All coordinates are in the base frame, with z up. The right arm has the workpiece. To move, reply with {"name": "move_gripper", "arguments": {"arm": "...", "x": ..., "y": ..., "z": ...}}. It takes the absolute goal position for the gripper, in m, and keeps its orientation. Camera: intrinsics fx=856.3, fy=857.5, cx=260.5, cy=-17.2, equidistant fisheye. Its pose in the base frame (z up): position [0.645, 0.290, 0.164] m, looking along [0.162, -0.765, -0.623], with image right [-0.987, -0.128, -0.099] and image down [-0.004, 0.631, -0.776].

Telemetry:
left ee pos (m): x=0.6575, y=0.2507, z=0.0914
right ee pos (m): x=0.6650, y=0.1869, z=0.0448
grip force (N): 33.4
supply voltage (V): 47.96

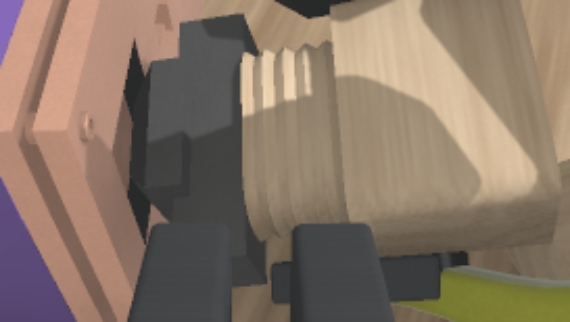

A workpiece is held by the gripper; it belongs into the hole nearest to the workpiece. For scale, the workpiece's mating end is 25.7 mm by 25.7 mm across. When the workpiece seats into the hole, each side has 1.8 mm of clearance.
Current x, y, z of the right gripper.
x=0.6650, y=0.1869, z=0.0448

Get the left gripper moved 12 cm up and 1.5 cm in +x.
{"name": "move_gripper", "arguments": {"arm": "left", "x": 0.6725, "y": 0.2507, "z": 0.2114}}
